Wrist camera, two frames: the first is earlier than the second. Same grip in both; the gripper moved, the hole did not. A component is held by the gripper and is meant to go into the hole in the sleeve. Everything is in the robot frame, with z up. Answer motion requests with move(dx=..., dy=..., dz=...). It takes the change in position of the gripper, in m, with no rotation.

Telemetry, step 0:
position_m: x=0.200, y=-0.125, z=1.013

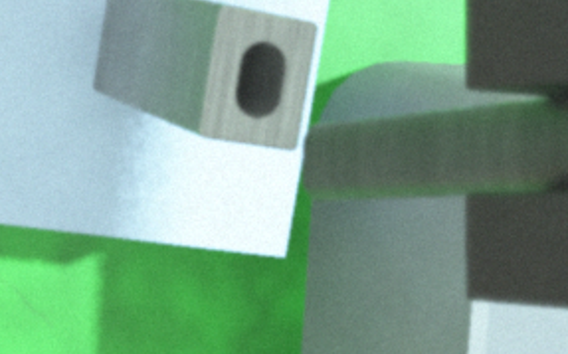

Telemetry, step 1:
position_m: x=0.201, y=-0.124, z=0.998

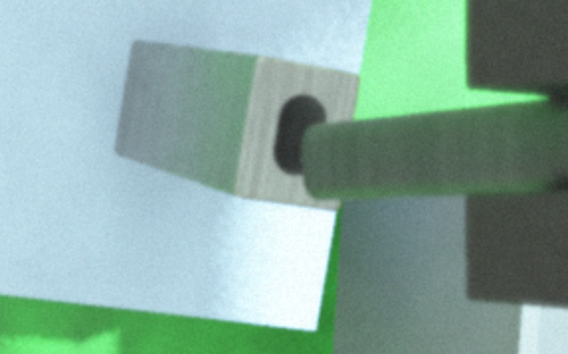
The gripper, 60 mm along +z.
move(dx=0.000, dy=0.000, dz=0.060)
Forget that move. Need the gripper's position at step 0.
x=0.200, y=-0.125, z=1.013
